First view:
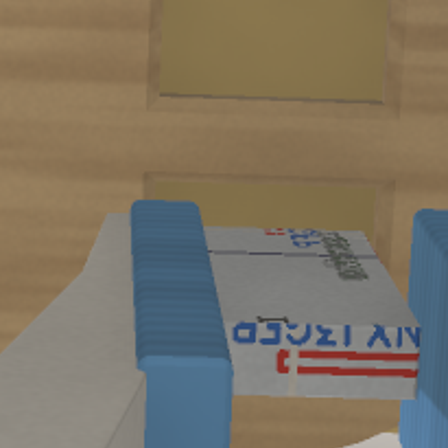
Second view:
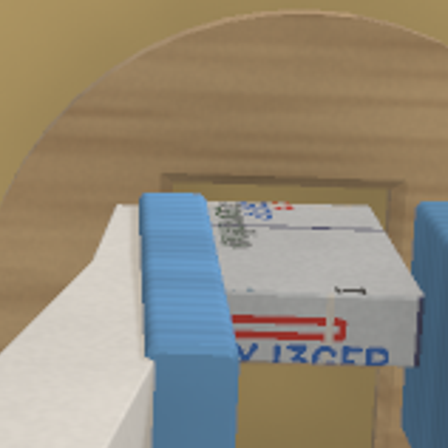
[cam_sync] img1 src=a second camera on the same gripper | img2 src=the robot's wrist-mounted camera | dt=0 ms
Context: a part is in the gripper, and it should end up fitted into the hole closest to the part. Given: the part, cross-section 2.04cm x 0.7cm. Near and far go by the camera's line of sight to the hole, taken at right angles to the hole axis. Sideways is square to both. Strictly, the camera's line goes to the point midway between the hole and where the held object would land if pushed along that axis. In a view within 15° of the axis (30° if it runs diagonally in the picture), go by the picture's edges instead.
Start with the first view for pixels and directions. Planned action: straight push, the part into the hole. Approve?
Yes. It's lined up and straight, so push it straight in.

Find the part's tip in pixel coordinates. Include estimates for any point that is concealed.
[271, 257]

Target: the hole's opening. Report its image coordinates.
[266, 240]

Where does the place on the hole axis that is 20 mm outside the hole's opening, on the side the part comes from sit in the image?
[286, 298]

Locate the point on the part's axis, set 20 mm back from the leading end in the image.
[293, 318]

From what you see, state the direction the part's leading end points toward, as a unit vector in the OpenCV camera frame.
[-0.01, -0.16, 0.99]

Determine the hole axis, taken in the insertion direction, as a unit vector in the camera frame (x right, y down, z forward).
[0.00, -0.16, 0.99]

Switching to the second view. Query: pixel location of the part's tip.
[279, 231]

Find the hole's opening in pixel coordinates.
[280, 240]

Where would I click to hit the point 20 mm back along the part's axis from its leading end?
[299, 288]

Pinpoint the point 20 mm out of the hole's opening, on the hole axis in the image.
[301, 297]

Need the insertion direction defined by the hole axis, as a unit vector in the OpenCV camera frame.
[0.00, -0.16, 0.99]

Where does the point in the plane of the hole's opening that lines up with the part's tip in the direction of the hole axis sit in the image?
[277, 227]

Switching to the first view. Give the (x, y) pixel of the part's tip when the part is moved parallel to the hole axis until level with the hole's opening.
[269, 253]

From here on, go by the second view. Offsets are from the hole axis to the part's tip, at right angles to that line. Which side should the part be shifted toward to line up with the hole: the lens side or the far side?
the far side

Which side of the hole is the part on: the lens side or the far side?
the lens side
